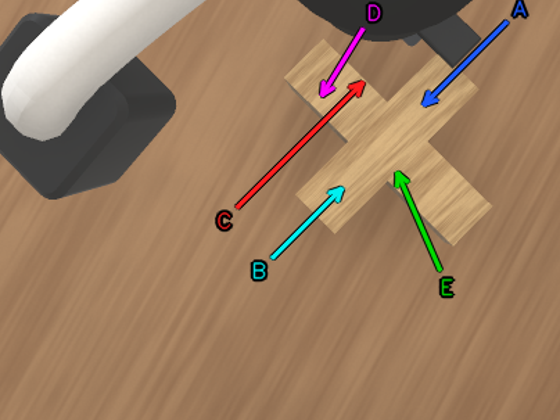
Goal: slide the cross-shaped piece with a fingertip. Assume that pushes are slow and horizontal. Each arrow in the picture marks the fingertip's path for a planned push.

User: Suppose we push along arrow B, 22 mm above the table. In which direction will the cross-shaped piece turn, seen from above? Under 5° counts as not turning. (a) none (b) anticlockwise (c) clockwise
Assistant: a
